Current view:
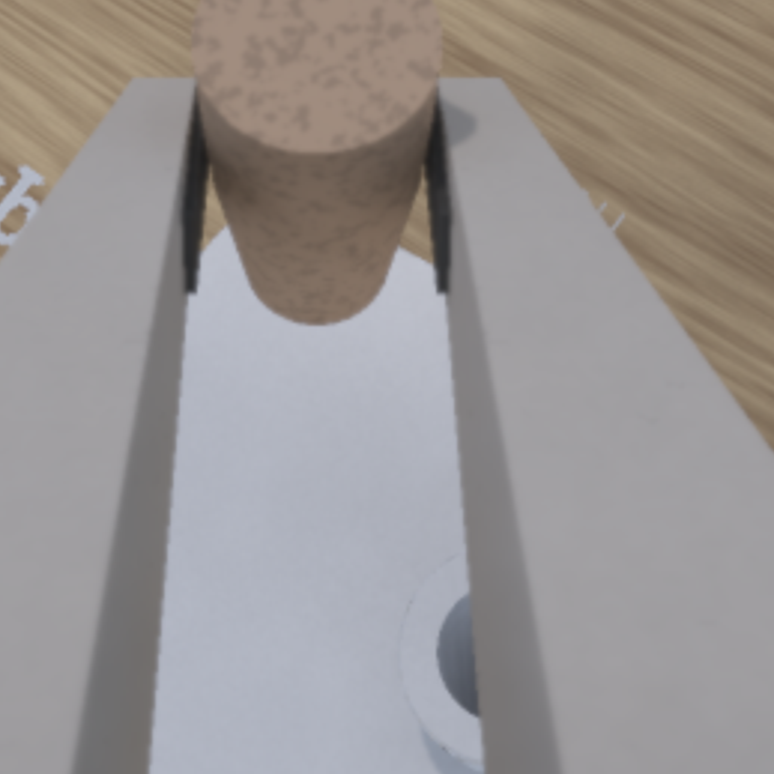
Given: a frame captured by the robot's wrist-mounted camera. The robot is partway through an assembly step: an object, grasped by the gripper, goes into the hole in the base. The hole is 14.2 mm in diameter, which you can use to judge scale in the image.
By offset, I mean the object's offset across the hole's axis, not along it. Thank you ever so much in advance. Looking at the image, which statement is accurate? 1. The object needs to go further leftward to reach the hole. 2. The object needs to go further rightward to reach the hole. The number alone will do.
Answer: 2

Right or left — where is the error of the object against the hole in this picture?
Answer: Left

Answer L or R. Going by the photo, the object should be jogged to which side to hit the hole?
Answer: R

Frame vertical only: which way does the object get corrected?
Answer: Toward the bottom

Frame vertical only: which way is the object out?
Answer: Toward the top

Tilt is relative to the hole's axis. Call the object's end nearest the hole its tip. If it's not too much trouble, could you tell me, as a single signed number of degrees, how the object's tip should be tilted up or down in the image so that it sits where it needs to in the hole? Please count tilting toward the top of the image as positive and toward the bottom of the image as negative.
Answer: +2°

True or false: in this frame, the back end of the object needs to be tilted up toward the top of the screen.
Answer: False

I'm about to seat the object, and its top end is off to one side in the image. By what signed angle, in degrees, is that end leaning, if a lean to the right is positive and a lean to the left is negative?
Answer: 13°

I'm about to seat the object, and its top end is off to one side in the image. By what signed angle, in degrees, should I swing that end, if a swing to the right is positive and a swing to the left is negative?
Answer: -13°

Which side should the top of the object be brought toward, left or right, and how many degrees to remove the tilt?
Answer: Left, 13°
